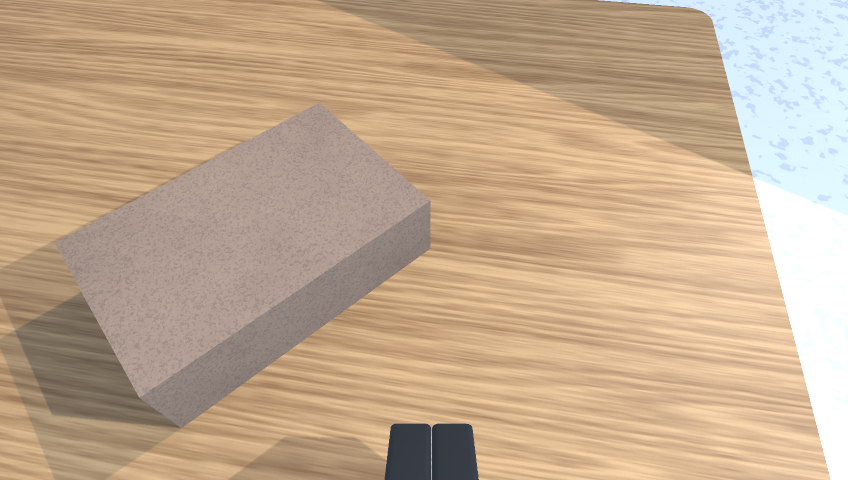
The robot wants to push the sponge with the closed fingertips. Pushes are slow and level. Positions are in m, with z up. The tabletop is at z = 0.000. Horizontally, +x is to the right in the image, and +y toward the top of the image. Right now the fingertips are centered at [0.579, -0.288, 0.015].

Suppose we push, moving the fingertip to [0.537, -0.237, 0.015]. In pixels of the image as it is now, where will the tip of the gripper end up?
[288, 278]

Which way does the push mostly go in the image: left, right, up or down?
up

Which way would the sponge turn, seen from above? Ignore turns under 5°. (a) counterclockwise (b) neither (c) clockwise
b
